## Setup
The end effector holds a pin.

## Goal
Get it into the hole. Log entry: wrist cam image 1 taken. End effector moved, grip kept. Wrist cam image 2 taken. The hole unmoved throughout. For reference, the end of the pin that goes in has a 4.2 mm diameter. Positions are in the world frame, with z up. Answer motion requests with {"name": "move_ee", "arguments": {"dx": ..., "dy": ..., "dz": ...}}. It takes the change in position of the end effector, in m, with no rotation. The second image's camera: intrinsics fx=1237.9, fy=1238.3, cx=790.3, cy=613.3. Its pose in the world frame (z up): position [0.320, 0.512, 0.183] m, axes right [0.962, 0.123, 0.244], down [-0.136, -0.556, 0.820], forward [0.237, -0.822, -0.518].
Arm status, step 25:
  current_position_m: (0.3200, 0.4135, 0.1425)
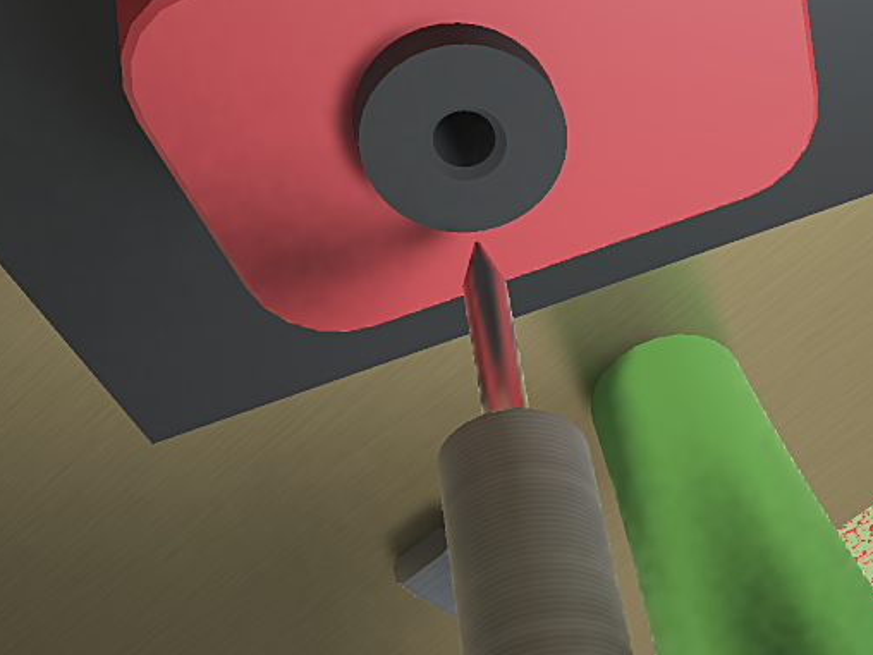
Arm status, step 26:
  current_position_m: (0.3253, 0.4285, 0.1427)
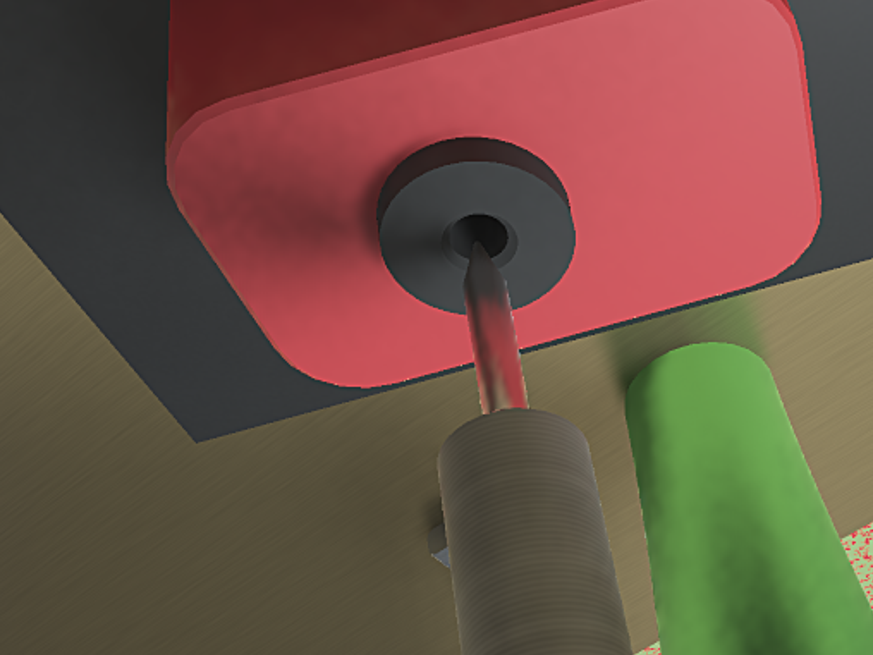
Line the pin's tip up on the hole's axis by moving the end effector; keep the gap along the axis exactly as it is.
{"name": "move_ee", "arguments": {"dx": 0.0003, "dy": -0.0001, "dz": 0.0000}}
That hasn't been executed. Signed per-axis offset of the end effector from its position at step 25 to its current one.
(0.0053, 0.0150, 0.0002)
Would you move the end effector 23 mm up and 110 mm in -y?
{"name": "move_ee", "arguments": {"dx": 0.0000, "dy": -0.1100, "dz": 0.0230}}
